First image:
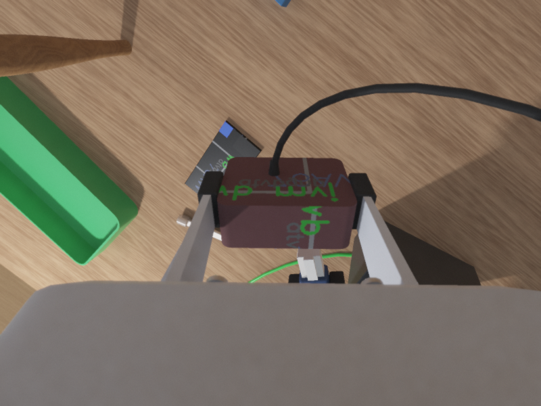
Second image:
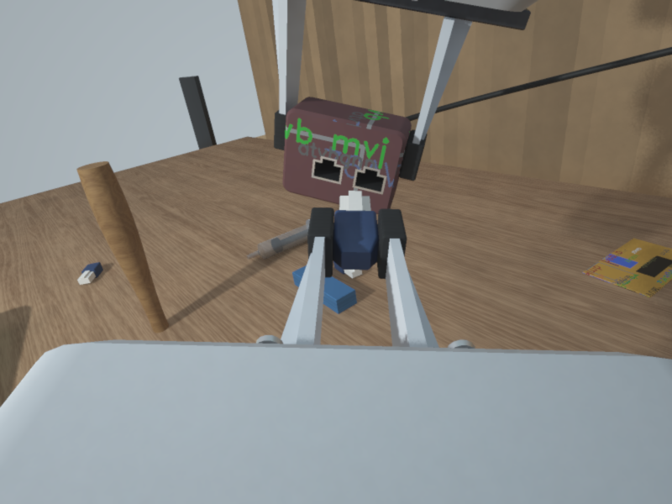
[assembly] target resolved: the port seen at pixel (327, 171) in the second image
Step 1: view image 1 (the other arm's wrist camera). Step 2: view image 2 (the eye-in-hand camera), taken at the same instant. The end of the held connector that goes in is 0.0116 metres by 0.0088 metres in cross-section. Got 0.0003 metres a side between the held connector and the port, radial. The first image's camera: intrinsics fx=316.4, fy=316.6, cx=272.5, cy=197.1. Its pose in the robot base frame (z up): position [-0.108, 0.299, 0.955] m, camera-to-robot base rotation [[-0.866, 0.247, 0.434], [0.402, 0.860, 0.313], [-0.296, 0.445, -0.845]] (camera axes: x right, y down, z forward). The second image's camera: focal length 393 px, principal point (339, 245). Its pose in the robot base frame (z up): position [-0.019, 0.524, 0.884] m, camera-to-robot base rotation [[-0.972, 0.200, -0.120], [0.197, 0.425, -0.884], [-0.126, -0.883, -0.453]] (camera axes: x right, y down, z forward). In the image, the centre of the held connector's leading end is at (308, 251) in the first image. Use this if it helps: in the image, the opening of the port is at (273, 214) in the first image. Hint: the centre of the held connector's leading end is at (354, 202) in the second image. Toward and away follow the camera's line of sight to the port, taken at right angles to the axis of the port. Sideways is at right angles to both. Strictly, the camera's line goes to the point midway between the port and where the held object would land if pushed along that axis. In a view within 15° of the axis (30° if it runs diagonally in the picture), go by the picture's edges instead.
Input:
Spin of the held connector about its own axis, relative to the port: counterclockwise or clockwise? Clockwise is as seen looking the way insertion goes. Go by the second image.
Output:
counterclockwise
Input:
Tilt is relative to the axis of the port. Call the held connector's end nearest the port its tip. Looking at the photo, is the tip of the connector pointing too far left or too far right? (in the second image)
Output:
It's pointing too far left.
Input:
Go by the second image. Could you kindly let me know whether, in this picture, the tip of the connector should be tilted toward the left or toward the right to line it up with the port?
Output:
The tip should be tilted toward the right.
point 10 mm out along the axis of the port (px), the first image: (273, 231)
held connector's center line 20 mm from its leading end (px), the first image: (314, 279)
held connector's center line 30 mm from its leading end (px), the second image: (355, 246)
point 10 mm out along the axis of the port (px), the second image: (320, 180)
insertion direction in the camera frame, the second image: [0.25, -0.54, 0.80]
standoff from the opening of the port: 22.4 mm
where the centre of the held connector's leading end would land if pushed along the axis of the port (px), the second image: (365, 179)
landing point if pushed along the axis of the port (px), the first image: (311, 216)
